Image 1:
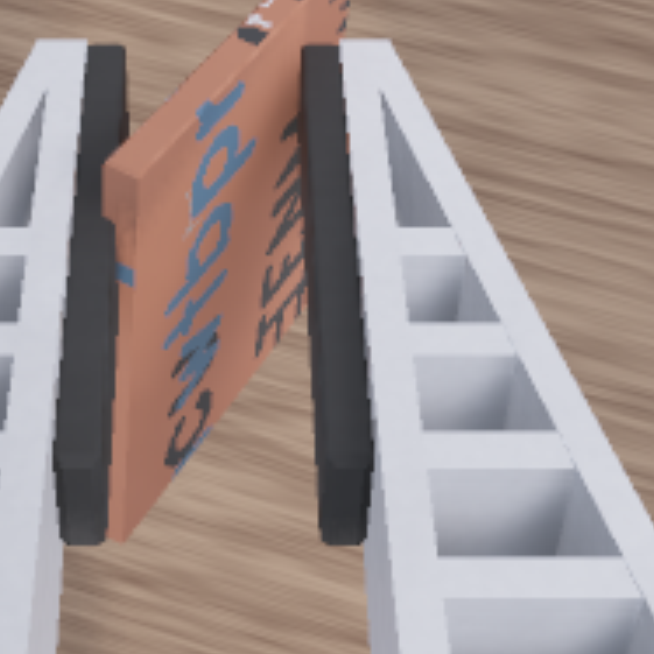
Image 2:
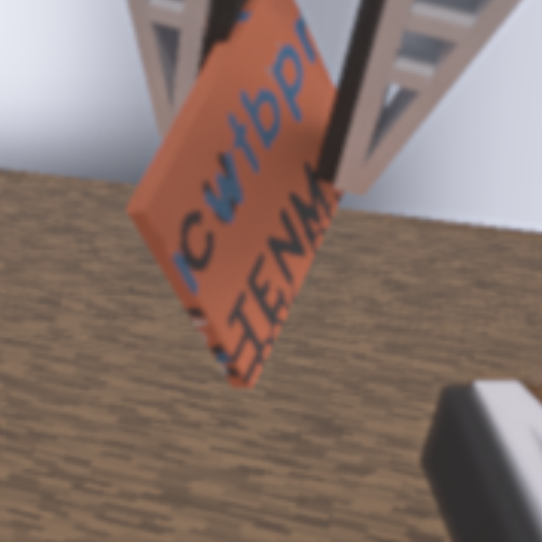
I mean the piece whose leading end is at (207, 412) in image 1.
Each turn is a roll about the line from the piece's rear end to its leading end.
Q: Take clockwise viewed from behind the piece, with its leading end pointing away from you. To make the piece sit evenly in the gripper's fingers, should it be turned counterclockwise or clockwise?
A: Counterclockwise
